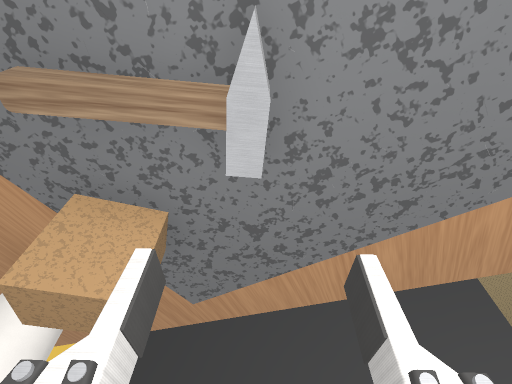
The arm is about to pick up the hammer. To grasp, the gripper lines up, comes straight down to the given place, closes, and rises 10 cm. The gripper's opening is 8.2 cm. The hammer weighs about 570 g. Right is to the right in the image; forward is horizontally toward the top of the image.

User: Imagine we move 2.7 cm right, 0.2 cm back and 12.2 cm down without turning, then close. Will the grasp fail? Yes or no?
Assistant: Yes

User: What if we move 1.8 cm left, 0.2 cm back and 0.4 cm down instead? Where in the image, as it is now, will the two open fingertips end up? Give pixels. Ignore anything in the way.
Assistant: (125, 260) and (305, 265)

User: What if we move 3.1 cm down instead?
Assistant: (178, 216) and (334, 220)

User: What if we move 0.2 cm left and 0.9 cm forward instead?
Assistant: (151, 253) and (348, 258)
